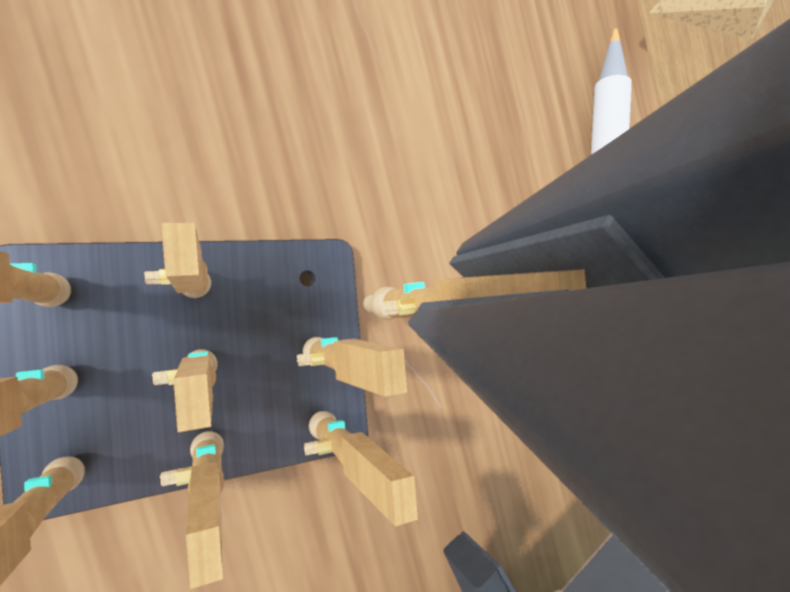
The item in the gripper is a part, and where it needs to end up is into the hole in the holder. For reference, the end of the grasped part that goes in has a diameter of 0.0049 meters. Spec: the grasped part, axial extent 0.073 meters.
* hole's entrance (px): [307, 278]
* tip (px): [371, 303]
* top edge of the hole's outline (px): [307, 270]
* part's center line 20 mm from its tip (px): [400, 303]
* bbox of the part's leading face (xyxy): [363, 294, 379, 312]
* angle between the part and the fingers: 2 degrees
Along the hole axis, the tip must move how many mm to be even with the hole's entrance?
Hard to tell from nearly end-on: roughly 14 to 29 mm. A side view would settle it.
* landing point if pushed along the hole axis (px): [346, 306]
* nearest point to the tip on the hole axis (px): [326, 270]
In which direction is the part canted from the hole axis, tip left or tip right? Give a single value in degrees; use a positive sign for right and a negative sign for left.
-1
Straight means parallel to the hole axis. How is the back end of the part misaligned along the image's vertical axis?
Tilted down
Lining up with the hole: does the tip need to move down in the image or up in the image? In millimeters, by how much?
8.9 mm up
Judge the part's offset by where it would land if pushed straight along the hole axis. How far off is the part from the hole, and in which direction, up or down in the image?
8.9 mm down
